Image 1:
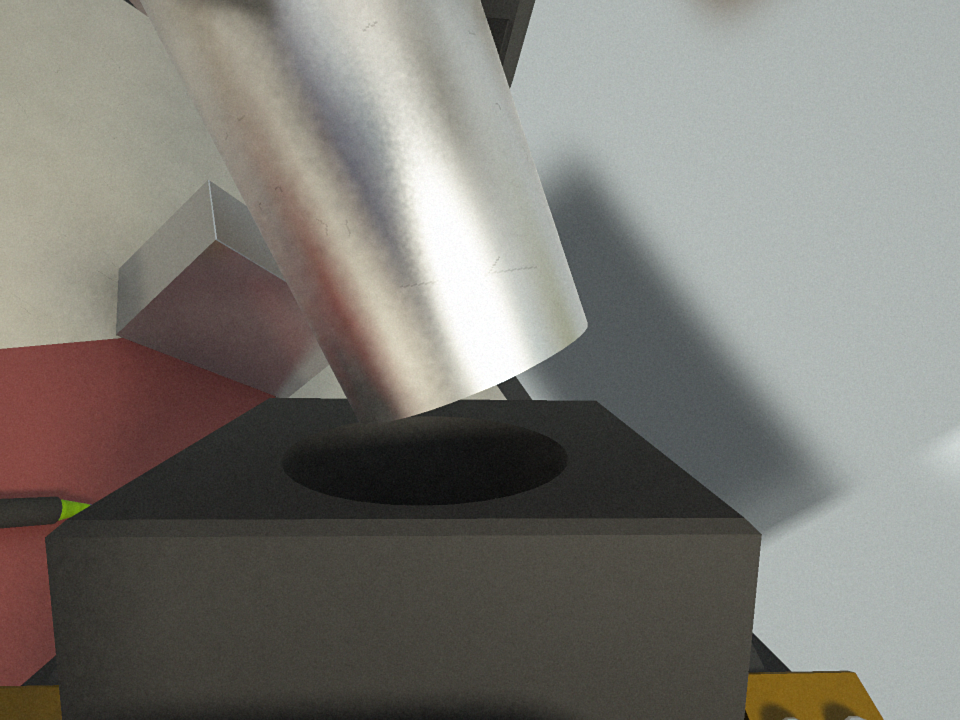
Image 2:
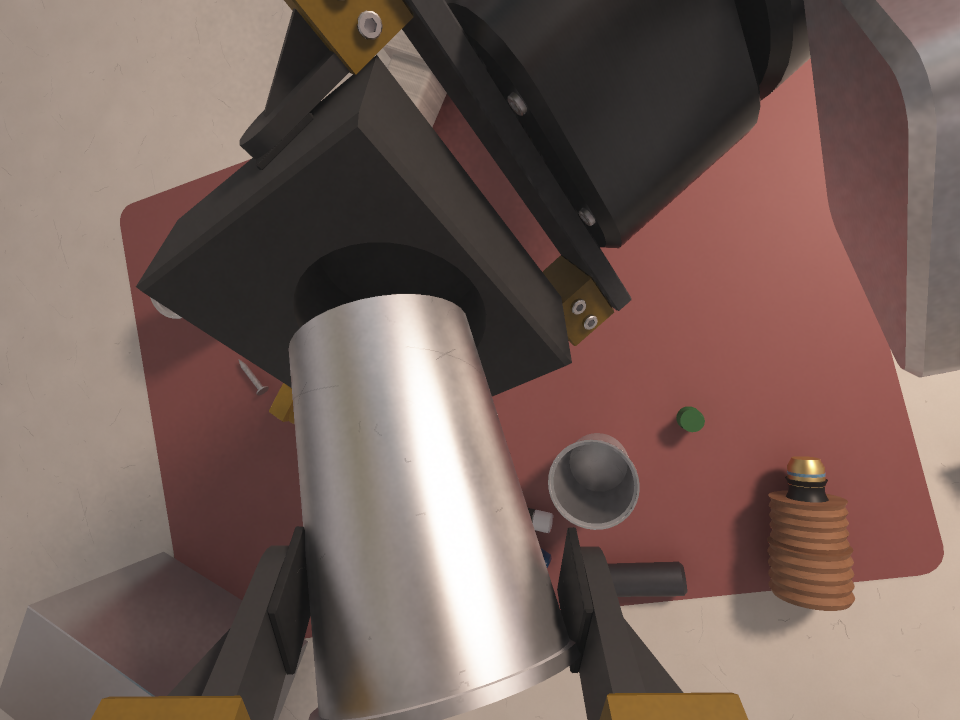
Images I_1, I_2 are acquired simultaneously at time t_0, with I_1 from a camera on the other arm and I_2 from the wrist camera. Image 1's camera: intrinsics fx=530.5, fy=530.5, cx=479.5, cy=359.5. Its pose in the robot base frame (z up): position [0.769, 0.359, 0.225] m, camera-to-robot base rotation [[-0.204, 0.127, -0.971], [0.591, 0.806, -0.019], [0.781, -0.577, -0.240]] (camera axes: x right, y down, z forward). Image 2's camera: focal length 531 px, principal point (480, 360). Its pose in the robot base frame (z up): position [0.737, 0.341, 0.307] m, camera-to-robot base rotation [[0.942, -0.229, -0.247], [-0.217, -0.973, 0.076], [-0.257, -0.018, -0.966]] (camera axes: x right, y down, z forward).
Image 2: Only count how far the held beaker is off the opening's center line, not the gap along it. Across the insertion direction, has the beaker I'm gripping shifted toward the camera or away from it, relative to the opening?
It has shifted toward the camera.
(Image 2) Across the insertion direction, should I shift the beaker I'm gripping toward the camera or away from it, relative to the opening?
I should shift it away from the camera.
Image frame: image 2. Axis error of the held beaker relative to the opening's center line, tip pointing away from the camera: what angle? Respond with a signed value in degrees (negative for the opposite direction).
-16
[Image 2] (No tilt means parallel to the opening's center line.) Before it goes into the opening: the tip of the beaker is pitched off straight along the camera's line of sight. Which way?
Toward the lens
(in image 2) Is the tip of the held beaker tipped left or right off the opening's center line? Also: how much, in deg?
Left, 18°
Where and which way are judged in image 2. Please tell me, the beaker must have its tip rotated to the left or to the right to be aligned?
To the right.
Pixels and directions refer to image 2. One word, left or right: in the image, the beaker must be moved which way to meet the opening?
right
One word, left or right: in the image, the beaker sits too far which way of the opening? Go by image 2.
left
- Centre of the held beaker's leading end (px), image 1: (471, 367)
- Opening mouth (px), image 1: (428, 449)
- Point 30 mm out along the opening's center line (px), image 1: (429, 265)
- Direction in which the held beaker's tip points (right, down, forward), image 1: [0.38, 0.91, 0.16]
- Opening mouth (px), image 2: (391, 320)
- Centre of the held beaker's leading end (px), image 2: (381, 340)
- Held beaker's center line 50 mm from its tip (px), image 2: (432, 592)
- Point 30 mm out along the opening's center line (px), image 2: (376, 424)
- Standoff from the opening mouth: 14.6 mm
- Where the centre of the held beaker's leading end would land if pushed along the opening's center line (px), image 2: (388, 294)
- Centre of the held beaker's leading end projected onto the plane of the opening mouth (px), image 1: (469, 459)
